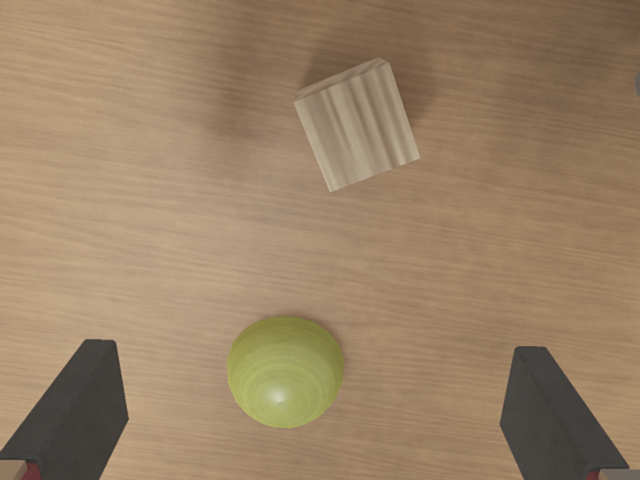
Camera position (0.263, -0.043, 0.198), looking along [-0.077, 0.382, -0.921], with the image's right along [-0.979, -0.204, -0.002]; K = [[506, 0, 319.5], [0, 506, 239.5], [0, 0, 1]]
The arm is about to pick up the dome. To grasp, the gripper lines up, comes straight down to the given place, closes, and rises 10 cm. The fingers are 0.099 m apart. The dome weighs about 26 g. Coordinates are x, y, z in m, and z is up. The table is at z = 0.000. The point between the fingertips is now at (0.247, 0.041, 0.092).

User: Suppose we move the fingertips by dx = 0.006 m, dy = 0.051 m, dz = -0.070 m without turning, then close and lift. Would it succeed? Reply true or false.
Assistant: false

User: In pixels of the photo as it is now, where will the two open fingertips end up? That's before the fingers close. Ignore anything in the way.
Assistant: (162, 367) and (396, 371)

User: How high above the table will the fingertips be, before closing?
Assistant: 0.023 m

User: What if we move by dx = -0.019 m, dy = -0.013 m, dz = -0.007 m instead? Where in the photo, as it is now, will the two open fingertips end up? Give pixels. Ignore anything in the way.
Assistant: (209, 337) and (582, 343)

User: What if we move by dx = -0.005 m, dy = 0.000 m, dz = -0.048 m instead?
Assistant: (187, 293) and (472, 298)

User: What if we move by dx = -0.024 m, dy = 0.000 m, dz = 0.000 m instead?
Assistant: (216, 396) and (592, 402)

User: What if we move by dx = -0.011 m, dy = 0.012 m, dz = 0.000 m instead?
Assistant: (162, 424) and (529, 430)

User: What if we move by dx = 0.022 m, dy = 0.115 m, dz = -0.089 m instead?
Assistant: (130, 440) and (326, 443)

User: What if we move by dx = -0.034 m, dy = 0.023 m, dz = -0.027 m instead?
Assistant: (253, 400) and (553, 405)
